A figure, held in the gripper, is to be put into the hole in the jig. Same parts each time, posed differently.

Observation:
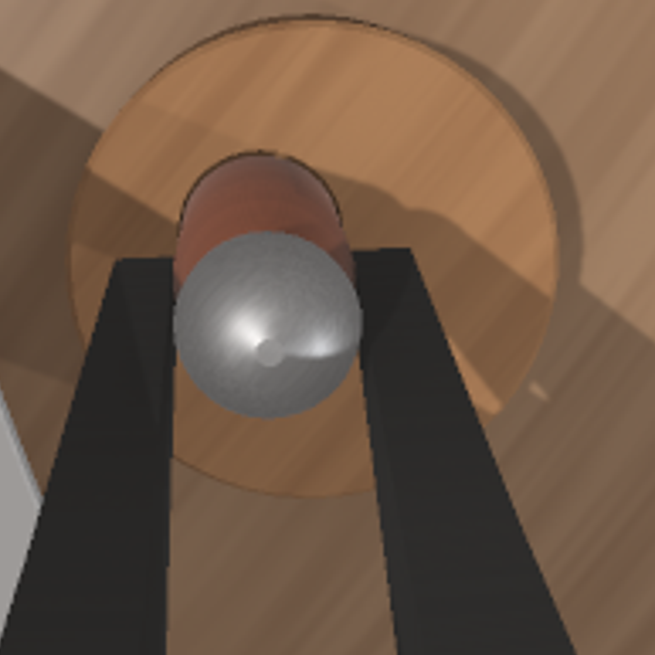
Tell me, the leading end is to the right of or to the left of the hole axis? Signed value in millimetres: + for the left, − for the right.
0

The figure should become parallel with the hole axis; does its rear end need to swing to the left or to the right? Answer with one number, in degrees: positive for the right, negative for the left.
-1

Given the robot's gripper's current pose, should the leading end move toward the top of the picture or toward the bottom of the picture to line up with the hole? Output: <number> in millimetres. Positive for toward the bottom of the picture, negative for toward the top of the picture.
0

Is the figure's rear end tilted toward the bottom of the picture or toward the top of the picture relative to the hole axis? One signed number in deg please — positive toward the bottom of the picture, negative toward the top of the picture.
0

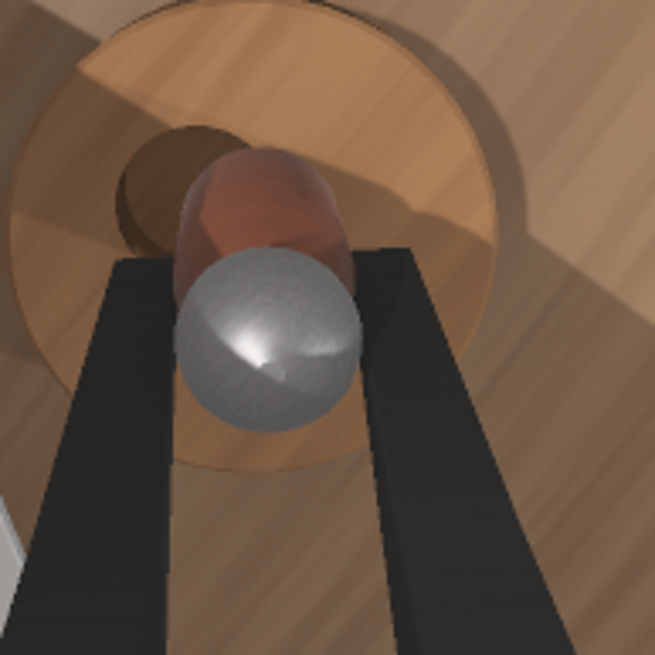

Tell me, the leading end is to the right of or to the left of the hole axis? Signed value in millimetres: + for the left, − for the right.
-8

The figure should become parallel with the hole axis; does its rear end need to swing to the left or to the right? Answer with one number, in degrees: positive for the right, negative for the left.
0

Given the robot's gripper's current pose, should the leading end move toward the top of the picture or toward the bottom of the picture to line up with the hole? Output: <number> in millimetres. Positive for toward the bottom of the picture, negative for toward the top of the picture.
-2

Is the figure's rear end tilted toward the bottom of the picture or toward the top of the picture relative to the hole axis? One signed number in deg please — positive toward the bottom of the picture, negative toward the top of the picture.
2

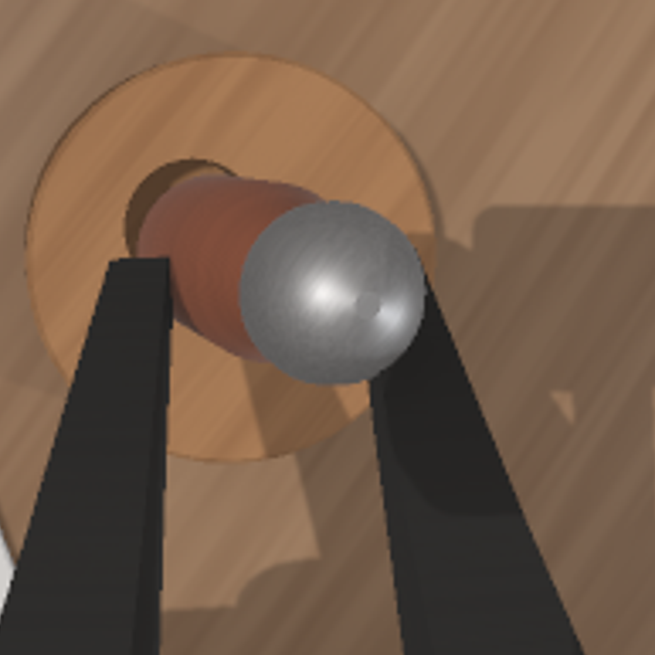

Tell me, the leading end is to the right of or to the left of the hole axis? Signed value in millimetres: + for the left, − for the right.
2

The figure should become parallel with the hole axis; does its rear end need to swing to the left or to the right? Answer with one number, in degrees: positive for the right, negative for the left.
-7

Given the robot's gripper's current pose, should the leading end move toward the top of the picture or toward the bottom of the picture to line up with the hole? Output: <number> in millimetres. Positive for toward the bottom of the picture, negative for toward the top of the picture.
0

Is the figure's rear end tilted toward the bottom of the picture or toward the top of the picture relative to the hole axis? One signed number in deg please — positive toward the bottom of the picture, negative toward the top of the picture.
-1

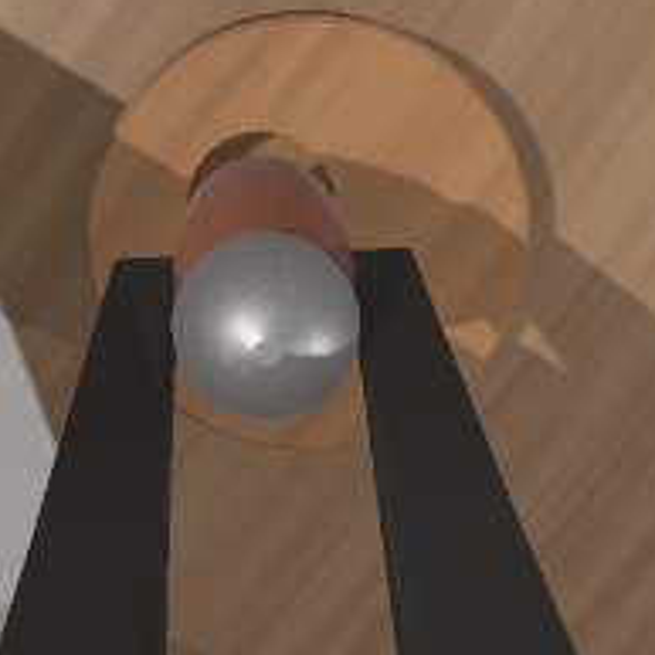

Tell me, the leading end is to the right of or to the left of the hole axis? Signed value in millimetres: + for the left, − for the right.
0

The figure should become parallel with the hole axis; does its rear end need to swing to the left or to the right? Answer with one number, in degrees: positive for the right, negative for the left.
0

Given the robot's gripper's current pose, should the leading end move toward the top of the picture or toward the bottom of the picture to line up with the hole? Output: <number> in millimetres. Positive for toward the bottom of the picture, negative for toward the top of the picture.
0

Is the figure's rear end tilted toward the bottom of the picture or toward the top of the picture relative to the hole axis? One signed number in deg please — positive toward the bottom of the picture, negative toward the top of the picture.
0

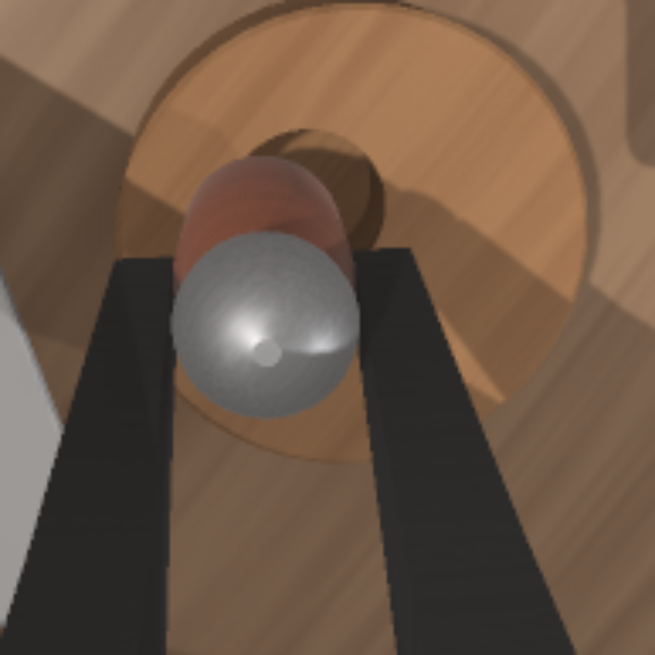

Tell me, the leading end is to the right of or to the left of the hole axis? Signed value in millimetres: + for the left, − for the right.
7

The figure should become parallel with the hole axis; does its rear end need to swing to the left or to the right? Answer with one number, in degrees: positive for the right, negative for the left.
3

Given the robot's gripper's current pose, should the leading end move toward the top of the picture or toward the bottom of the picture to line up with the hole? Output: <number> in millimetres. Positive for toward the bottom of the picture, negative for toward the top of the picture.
-2

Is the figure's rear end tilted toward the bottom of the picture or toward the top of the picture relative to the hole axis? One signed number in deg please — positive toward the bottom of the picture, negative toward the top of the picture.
-2

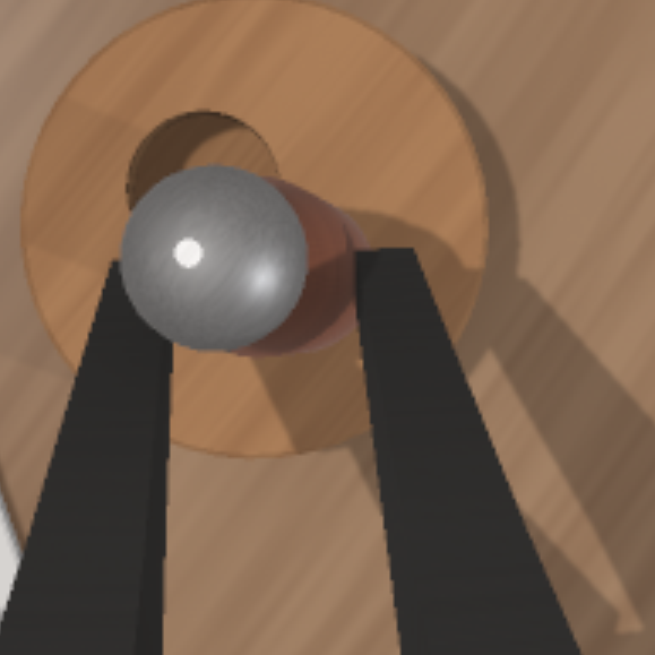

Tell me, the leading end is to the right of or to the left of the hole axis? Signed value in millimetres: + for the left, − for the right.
-13

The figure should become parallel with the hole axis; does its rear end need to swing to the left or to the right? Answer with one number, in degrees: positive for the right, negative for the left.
13

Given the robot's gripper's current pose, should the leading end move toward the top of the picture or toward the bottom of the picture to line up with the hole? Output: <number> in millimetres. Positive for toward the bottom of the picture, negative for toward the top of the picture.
-12

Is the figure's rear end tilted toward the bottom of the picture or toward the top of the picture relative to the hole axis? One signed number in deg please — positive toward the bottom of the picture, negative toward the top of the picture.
-6

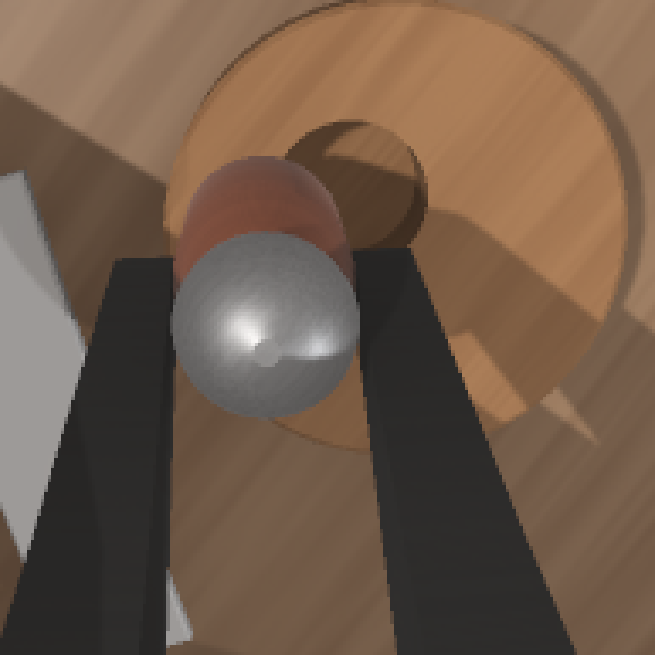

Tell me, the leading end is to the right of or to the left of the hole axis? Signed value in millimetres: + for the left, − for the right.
13

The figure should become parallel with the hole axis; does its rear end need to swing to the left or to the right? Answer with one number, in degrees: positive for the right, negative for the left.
0

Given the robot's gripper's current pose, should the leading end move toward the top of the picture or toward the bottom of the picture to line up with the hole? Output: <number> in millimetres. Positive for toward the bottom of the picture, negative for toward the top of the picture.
-3

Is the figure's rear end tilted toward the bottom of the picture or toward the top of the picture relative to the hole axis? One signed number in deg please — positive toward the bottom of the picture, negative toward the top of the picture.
1

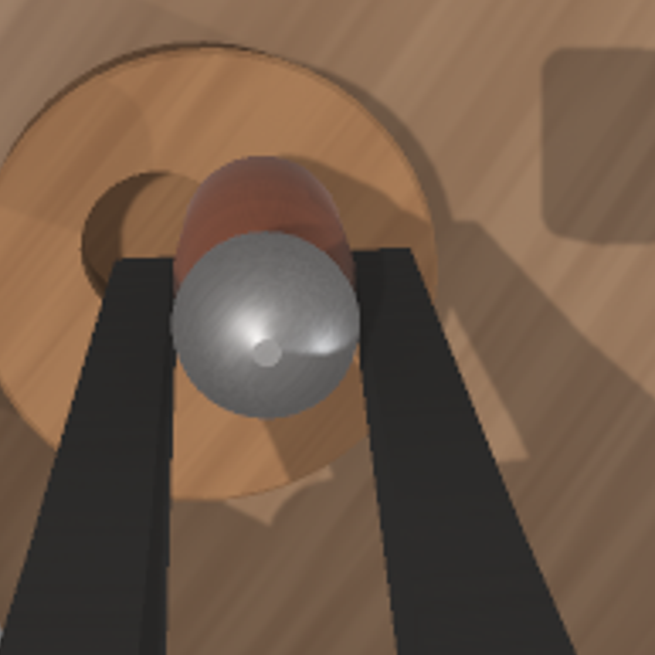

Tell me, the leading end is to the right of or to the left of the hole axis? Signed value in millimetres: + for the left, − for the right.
-13

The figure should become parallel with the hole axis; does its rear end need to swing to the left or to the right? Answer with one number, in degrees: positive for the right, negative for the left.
7

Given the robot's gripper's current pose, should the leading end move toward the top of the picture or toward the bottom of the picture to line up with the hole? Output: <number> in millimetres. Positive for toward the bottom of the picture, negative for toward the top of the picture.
4

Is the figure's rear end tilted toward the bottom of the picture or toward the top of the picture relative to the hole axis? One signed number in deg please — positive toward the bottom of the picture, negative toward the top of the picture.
1
